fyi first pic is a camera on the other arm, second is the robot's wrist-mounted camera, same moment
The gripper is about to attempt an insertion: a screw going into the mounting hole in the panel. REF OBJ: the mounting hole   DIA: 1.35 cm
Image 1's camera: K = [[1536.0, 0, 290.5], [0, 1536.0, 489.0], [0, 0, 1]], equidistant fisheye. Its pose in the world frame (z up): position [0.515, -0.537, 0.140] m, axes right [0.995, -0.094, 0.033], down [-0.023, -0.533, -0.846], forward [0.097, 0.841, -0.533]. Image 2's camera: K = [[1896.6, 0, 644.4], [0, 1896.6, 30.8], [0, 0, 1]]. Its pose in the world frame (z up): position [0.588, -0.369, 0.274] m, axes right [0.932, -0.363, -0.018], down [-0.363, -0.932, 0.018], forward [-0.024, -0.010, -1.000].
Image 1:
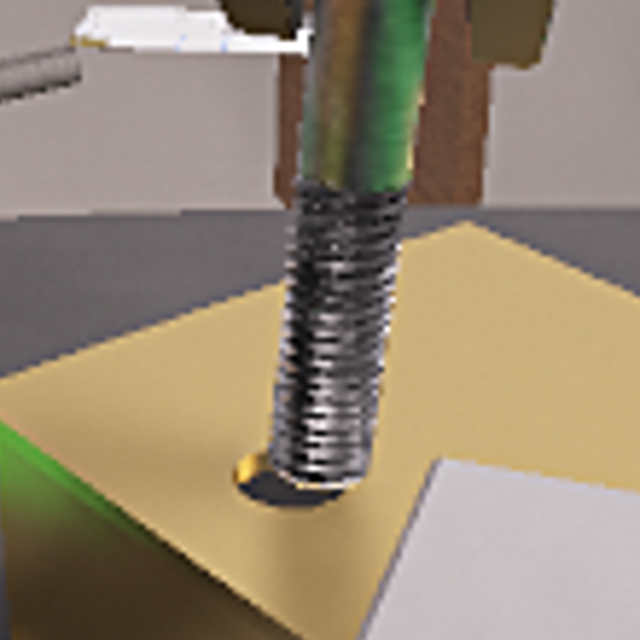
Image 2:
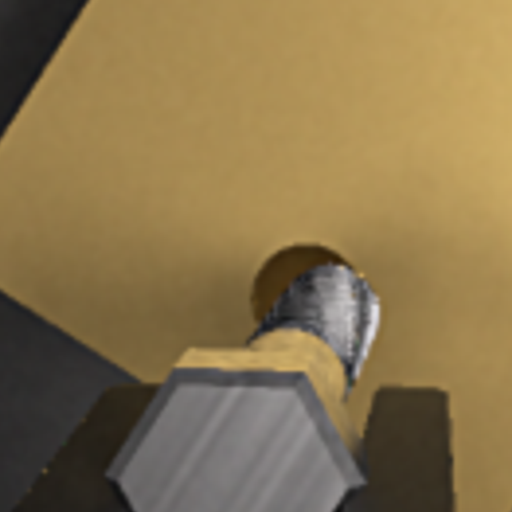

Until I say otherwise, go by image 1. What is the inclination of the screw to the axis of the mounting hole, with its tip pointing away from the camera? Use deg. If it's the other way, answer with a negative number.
3.1
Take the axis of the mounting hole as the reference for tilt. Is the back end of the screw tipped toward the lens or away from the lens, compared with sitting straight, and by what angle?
Toward the lens, 3.1°
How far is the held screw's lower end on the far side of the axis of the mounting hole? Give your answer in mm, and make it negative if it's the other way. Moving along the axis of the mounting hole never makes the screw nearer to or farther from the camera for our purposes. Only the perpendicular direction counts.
-1.9
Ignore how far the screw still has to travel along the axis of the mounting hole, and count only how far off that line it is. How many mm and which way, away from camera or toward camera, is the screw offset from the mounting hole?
1.9 mm toward the camera.
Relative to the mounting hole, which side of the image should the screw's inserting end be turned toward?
Right
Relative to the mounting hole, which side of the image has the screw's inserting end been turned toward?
Left
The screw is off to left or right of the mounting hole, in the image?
Right
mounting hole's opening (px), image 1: (291, 477)
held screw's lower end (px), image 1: (318, 462)
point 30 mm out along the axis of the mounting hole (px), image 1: (300, 238)
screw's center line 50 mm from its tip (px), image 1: (368, 43)
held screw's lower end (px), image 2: (329, 312)
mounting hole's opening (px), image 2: (306, 299)
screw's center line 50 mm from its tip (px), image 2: (268, 422)
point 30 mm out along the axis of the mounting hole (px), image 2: (250, 344)
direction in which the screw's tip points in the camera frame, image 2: [-0.05, -0.06, 1.00]
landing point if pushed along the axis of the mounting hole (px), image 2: (334, 308)
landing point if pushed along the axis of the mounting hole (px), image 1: (317, 487)
